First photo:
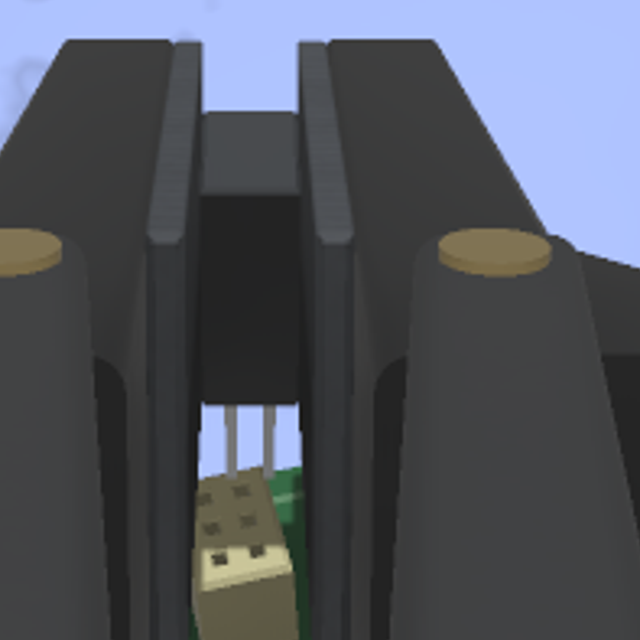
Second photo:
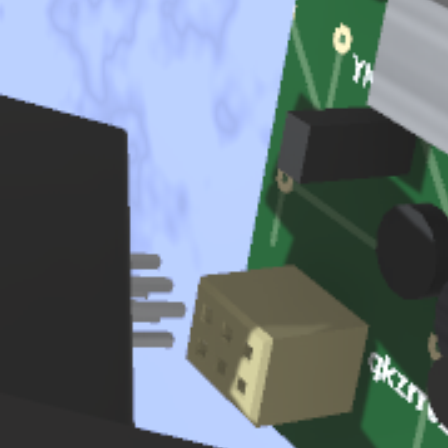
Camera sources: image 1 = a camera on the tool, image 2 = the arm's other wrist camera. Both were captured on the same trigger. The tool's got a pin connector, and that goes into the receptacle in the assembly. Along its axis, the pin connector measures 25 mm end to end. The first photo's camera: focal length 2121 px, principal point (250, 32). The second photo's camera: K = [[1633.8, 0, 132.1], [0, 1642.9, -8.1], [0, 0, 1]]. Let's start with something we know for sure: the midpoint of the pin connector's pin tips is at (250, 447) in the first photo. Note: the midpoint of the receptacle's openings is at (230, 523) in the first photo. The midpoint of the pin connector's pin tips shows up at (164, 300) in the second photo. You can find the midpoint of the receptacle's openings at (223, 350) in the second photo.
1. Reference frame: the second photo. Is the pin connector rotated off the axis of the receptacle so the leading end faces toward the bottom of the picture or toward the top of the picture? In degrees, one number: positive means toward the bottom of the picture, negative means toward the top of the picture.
8
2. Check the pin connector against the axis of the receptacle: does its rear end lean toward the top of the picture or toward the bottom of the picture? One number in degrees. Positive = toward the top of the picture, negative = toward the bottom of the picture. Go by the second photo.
8
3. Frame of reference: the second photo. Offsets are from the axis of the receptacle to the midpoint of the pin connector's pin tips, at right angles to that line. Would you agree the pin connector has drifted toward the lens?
No
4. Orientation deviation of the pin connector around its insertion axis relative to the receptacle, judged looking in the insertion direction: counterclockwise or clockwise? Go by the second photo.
clockwise
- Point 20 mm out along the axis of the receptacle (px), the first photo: (208, 321)
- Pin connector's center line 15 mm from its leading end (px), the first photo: (250, 273)
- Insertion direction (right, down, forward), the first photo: [0.06, 0.76, 0.64]
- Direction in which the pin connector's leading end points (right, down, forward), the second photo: [0.90, 0.11, 0.42]
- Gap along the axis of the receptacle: 3.0 mm
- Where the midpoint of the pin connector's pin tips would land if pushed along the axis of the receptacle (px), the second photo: (202, 295)
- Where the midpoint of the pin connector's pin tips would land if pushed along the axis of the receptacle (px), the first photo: (252, 476)
